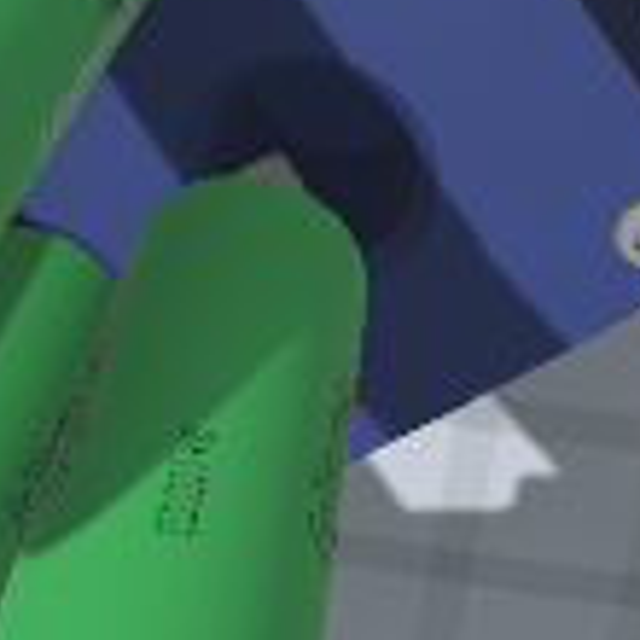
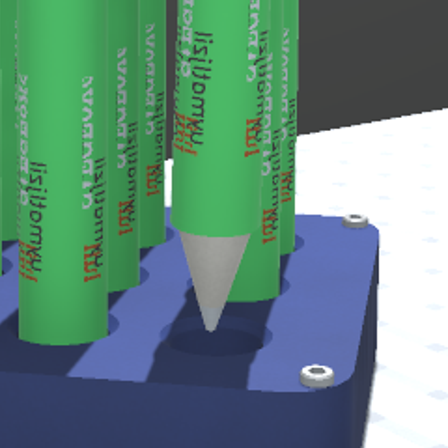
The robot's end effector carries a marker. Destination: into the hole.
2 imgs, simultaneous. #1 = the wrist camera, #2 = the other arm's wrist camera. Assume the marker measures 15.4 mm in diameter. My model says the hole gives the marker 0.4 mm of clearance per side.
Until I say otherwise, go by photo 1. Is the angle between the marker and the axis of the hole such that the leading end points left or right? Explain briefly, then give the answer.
Leading end at (276, 163)
50 mm back along its center line: (183, 544)
If it were straight, that would be at (142, 539)
The difference has a component of 40.5 px right
At about 19.8 px/mm, that's 40.5 / 19.8 = 2.0 mm
Its tail end leans asin(2.0 / 50) = 2° that way, so its leading end points left
Answer: Left
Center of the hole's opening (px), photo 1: (307, 175)
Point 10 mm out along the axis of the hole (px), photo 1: (289, 233)
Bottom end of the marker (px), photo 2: (210, 329)
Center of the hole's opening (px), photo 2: (216, 335)
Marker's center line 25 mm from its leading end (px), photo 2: (216, 189)
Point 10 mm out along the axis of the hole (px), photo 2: (216, 278)
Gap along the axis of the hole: 0.2 mm
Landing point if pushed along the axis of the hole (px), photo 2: (210, 330)
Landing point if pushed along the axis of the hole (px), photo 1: (276, 162)
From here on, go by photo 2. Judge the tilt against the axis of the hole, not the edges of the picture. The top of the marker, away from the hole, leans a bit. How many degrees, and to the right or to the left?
2° to the right
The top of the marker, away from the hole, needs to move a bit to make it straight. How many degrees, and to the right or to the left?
2° to the left
